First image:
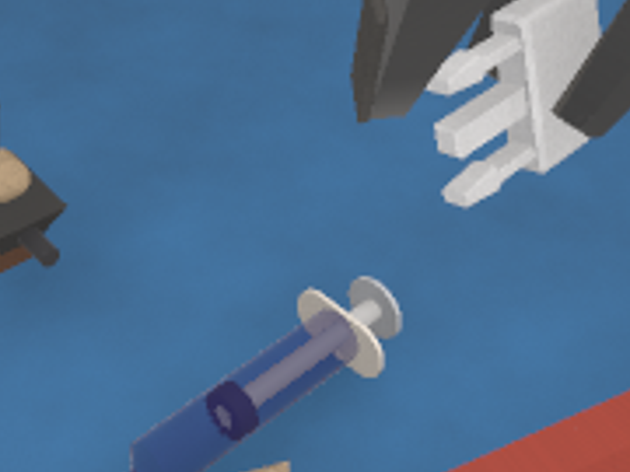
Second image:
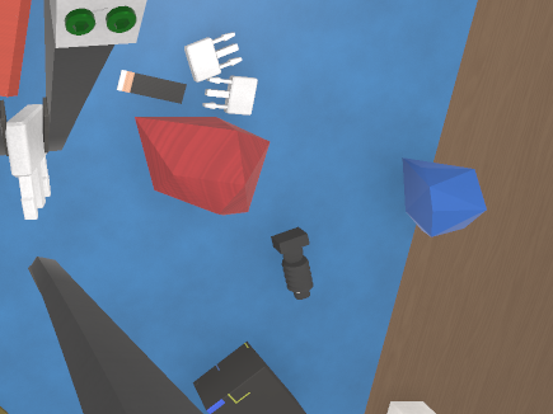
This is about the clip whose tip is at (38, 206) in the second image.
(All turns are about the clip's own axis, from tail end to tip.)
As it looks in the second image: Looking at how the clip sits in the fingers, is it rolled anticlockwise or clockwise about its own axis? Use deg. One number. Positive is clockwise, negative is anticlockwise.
17.9
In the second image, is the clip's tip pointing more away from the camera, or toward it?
away
